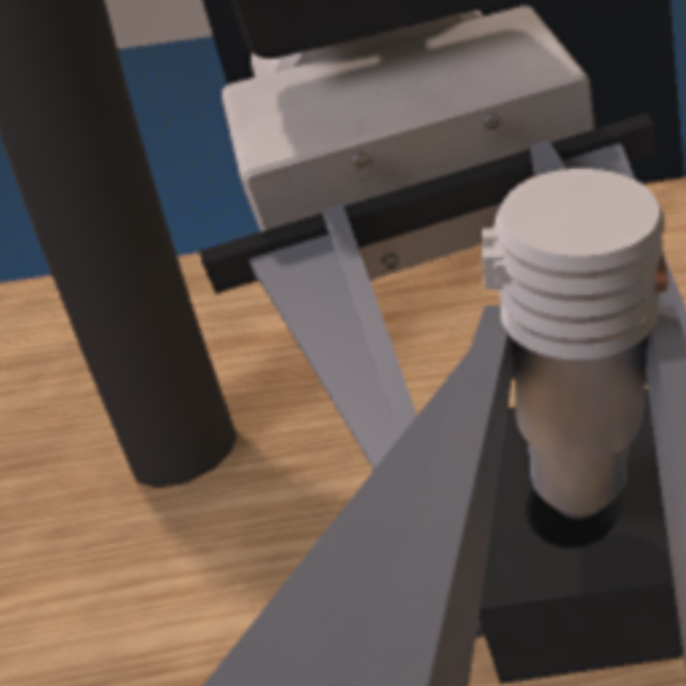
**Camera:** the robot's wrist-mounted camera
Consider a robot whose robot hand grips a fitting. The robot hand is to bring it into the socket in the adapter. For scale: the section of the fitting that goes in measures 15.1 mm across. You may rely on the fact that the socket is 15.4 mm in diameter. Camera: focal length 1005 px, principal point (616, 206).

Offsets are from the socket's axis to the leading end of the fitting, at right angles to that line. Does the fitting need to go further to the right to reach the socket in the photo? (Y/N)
N

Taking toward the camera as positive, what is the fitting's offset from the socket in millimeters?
4.2 mm

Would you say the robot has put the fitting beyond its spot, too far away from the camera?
No

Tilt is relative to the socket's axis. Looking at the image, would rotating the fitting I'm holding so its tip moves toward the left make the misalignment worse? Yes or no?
Yes

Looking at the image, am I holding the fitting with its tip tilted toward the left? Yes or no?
Yes

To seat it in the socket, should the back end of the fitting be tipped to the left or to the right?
left
